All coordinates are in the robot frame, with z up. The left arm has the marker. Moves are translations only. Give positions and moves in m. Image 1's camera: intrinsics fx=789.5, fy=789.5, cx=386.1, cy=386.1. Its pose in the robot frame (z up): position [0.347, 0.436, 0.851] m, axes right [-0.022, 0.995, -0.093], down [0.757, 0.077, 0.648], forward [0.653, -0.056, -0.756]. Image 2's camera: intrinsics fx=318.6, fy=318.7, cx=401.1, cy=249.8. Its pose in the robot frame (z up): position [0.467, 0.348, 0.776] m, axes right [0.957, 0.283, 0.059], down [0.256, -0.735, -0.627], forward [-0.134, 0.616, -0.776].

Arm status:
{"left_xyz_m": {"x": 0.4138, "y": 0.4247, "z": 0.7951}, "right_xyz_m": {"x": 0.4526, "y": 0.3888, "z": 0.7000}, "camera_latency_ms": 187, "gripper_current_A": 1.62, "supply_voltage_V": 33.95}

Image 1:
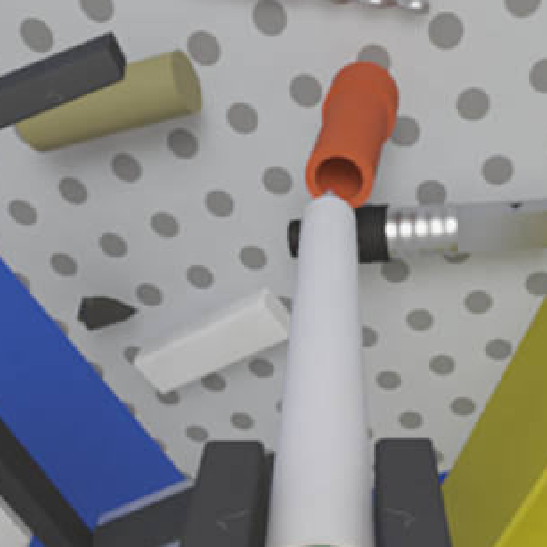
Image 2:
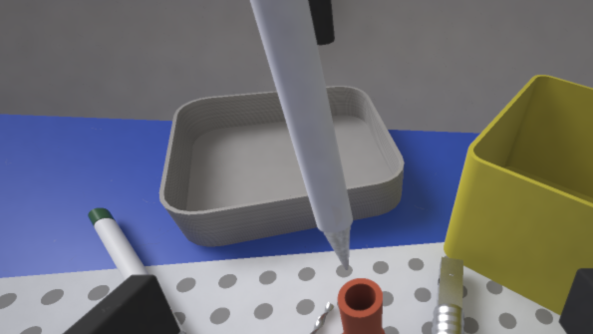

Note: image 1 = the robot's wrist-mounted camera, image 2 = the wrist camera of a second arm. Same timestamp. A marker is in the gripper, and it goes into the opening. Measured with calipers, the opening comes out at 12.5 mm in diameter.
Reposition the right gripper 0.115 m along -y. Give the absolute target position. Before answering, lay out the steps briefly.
Now at {"x": 0.4526, "y": 0.3888, "z": 0.7000}
Move by {"x": 0.0000, "y": -0.1150, "z": 0.0000}
x: 0.4526 + 0.0000 = 0.4526
y: 0.3888 - 0.1150 = 0.2738
z: 0.7000 + 0.0000 = 0.7000
So: {"x": 0.4526, "y": 0.2738, "z": 0.7000}
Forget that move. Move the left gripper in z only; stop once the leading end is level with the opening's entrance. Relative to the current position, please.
{"x": 0.0000, "y": 0.0000, "z": -0.0168}
